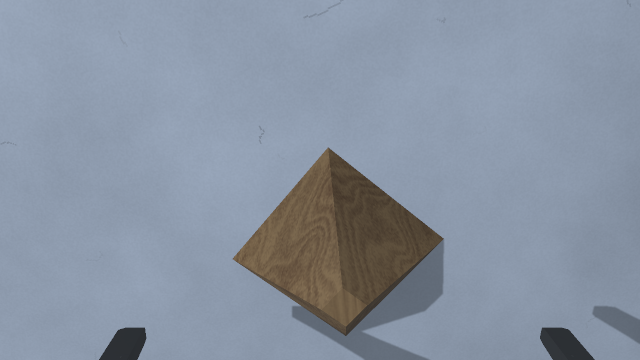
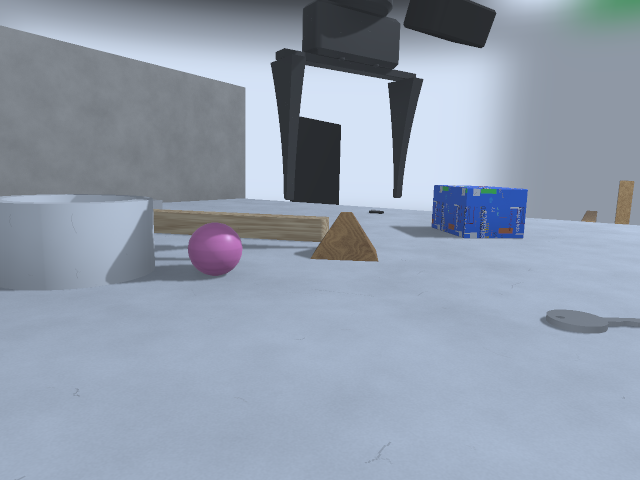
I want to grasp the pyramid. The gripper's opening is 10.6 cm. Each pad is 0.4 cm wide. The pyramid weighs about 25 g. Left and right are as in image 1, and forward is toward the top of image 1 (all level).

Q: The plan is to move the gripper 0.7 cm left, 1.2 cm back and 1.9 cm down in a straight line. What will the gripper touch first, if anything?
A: Nothing
